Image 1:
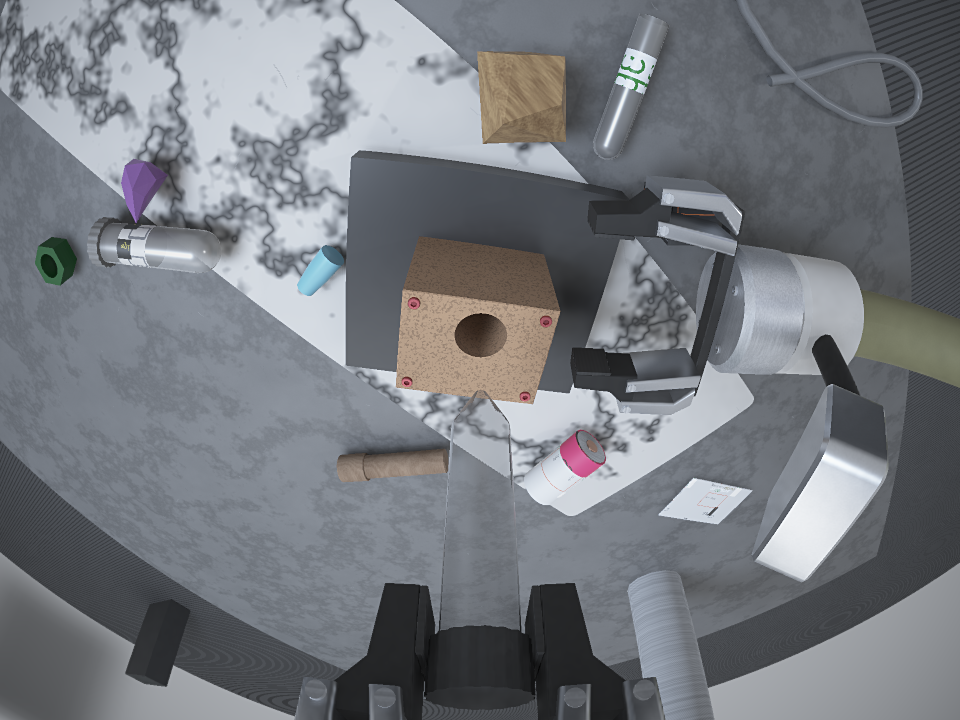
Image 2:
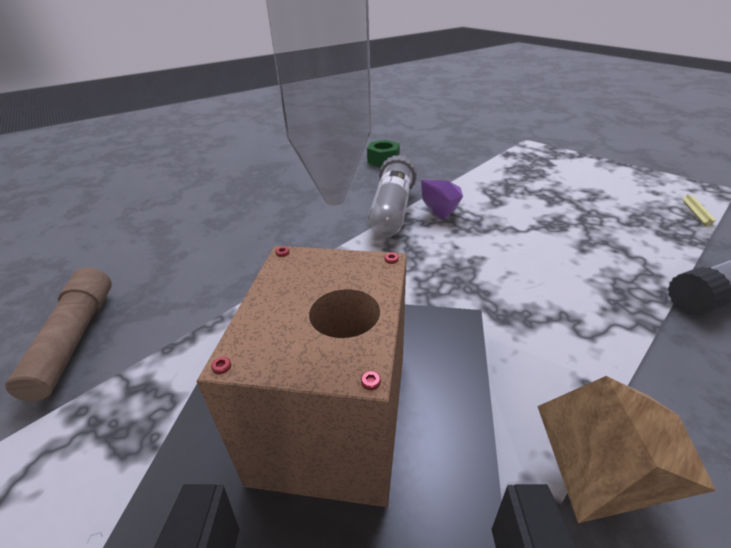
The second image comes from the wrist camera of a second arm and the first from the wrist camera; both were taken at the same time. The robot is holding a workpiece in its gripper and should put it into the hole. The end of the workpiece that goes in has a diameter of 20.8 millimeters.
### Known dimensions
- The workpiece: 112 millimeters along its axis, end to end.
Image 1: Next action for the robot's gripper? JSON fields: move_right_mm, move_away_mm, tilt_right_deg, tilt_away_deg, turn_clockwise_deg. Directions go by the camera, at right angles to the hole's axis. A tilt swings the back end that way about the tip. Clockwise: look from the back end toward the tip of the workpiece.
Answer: {"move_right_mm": 0.0, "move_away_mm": 0.0, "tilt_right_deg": 0, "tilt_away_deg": 0, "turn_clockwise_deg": 0}
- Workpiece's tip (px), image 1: (480, 395)
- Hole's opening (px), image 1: (480, 335)
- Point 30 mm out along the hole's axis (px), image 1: (480, 376)
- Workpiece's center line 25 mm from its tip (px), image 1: (480, 442)
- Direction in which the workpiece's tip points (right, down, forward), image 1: [0.00, -0.59, 0.81]
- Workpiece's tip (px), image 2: (335, 200)
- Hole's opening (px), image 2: (344, 312)
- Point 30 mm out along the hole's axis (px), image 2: (338, 236)
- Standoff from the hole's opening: 41 mm
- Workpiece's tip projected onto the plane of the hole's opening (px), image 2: (344, 312)
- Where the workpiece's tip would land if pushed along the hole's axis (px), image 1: (480, 335)
